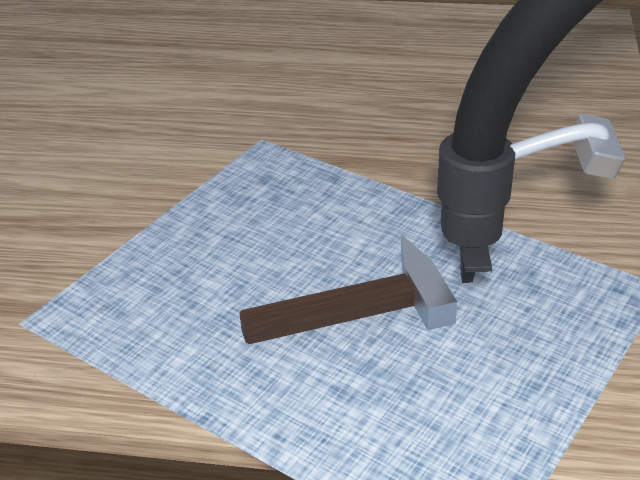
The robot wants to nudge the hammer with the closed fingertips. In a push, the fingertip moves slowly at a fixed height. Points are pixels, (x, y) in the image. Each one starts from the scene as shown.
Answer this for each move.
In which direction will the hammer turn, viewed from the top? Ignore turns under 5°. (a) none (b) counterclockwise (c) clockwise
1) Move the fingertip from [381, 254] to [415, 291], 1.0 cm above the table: a
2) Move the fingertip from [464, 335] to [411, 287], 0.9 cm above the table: a
